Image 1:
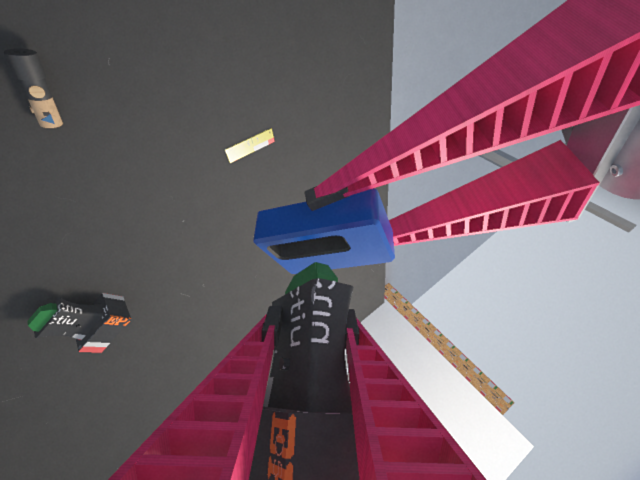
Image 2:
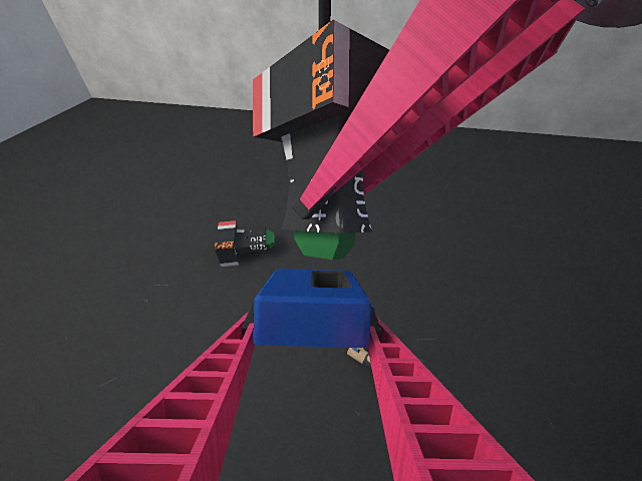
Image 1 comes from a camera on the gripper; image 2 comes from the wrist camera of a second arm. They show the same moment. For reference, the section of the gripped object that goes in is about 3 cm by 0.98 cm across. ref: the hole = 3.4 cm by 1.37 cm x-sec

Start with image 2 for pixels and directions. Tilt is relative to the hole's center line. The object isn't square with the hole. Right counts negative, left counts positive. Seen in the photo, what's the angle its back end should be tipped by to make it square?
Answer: -1.7°

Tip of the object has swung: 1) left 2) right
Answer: 2

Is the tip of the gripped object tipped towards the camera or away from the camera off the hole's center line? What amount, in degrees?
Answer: Towards, 0.4°

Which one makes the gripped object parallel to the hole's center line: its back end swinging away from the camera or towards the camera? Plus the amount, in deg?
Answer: Towards, 0.4°

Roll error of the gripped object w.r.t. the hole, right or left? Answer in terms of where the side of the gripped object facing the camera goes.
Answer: Right

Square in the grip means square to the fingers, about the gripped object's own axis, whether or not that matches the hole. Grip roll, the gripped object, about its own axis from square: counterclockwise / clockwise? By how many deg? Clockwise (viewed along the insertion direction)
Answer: Clockwise, 28.4°
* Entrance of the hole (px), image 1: (308, 248)
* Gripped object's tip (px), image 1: (310, 270)
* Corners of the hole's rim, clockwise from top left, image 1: (266, 247), (340, 235), (350, 250), (281, 259)
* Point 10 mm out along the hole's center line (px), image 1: (307, 269)
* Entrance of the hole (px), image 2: (329, 278)
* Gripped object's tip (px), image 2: (323, 256)
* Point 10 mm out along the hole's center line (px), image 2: (330, 255)
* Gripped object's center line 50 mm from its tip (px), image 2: (323, 137)
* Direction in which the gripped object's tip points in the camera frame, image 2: [-0.01, 1.00, 0.07]
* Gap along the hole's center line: 9.2 mm
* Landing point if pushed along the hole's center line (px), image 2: (322, 278)
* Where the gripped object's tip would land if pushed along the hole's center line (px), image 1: (311, 251)
